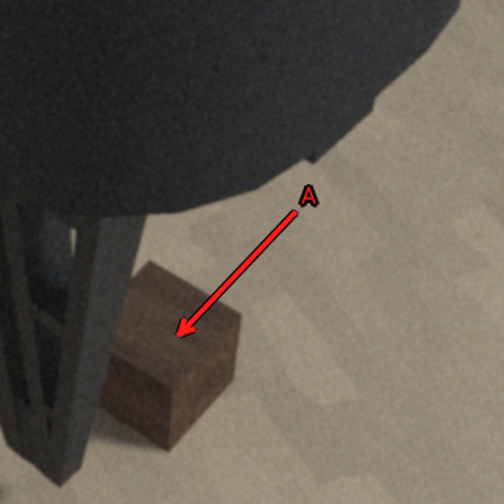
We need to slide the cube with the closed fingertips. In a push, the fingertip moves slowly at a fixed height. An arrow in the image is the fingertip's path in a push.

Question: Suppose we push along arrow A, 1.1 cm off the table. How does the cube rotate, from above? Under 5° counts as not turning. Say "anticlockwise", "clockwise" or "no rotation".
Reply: no rotation
